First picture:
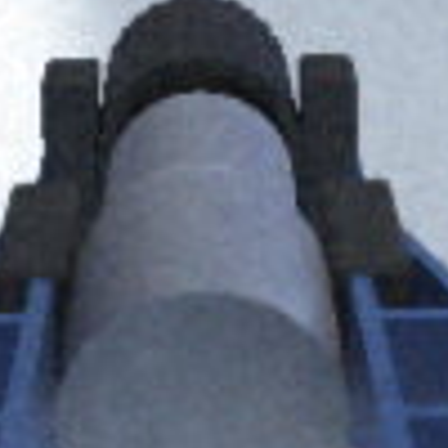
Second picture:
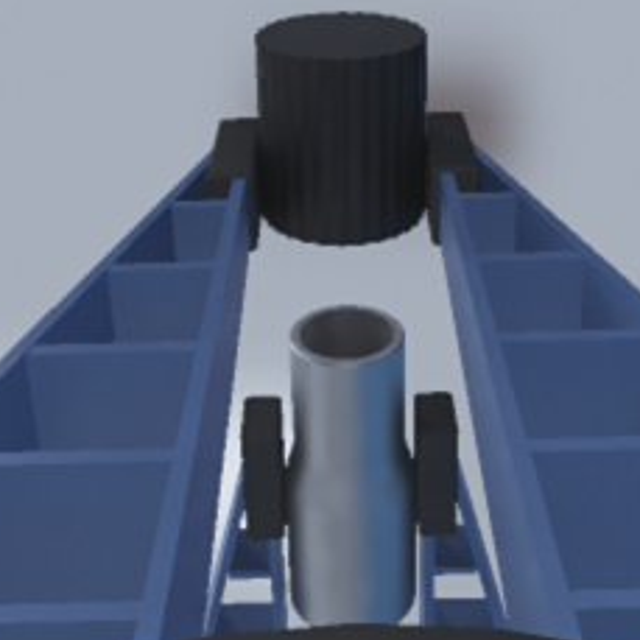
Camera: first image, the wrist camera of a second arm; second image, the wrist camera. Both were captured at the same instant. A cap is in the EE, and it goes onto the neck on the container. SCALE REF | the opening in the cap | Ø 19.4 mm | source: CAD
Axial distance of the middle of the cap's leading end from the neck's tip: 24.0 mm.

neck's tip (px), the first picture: (199, 179)
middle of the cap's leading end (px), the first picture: (200, 155)
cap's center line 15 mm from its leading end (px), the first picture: (198, 110)
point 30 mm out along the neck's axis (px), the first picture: (198, 85)
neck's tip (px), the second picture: (346, 333)
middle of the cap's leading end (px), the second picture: (343, 210)
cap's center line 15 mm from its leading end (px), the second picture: (342, 110)
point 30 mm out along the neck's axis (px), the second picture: (342, 154)
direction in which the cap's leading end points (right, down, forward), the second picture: [0.01, 0.93, 0.38]
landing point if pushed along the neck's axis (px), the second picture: (346, 355)
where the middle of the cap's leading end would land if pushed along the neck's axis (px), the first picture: (201, 237)

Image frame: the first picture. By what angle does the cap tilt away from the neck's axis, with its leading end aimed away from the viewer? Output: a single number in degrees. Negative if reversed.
0.6

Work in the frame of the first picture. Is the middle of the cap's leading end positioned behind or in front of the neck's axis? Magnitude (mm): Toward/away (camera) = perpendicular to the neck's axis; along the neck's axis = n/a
behind, 6.3 mm

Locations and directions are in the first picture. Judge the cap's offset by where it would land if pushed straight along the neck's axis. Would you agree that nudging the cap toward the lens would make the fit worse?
No
